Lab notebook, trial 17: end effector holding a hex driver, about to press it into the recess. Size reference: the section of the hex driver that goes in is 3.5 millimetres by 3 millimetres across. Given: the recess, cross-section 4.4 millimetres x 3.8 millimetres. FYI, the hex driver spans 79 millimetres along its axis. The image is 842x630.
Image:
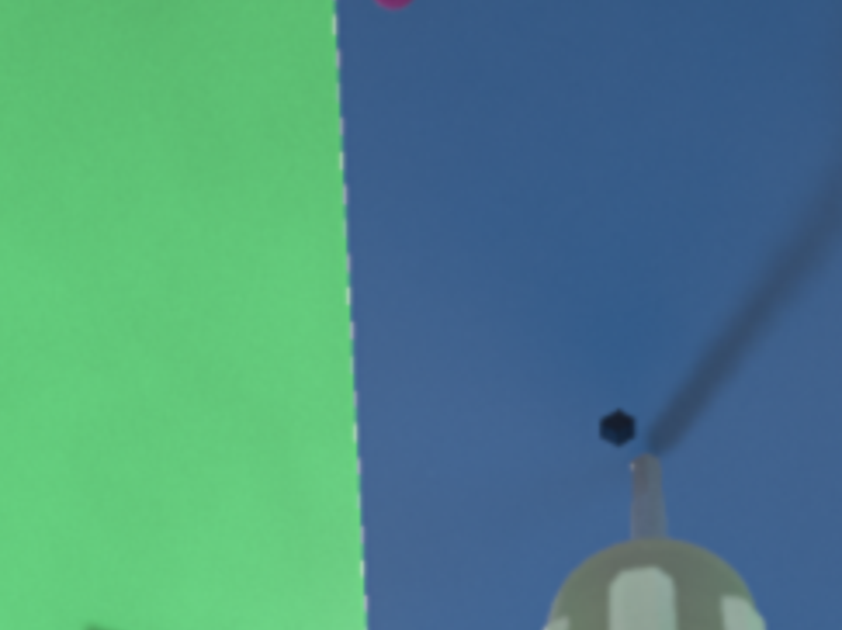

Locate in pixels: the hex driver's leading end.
[645, 467]
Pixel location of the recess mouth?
[618, 428]
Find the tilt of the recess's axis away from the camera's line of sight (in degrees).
22
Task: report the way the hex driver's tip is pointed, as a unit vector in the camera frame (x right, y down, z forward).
[-0.01, -0.45, 0.89]
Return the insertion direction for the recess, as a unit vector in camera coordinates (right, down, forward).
[-0.05, -0.43, 0.90]
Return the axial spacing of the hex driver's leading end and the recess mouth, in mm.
1.8
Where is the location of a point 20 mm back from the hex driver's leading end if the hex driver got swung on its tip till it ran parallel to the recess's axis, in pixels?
[657, 551]
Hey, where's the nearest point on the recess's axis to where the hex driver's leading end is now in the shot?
[618, 434]
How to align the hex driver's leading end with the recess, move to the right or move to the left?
Left
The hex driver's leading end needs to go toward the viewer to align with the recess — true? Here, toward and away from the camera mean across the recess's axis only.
Yes
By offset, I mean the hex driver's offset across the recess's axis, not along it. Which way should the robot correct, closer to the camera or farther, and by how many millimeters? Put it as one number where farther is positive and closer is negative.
-4.0 mm
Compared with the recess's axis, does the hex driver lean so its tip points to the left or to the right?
Right
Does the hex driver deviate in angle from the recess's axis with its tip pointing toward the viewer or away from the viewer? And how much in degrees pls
1 degree toward
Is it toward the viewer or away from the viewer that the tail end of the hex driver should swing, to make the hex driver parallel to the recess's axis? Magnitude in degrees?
1 degree toward
